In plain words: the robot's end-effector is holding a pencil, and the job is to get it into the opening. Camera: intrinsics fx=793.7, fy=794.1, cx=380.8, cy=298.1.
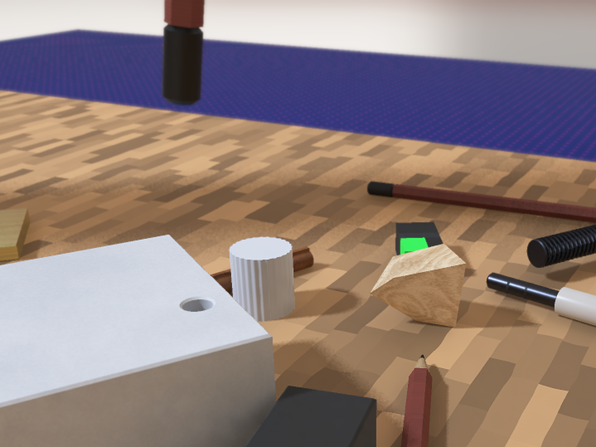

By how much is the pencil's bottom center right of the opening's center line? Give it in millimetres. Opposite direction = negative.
0.9
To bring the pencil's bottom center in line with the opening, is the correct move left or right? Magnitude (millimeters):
Left, 0.9 mm
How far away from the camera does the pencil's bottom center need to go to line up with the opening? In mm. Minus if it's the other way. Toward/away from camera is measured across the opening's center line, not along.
27.1
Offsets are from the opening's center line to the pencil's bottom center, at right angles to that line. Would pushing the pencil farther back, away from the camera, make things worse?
No
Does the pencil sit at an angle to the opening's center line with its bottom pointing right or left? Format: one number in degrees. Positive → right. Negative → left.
-7
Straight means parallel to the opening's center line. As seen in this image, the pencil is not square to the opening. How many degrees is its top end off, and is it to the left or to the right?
7 degrees, to the right
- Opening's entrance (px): [197, 303]
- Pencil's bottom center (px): [181, 102]
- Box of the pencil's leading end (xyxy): [167, 98, 195, 105]
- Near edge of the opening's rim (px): [198, 310]
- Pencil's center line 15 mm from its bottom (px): [183, 20]
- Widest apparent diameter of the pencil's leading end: 28 px
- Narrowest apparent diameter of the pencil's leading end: 6 px
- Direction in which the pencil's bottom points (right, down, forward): [-0.14, 0.90, 0.42]
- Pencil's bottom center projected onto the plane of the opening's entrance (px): [206, 355]
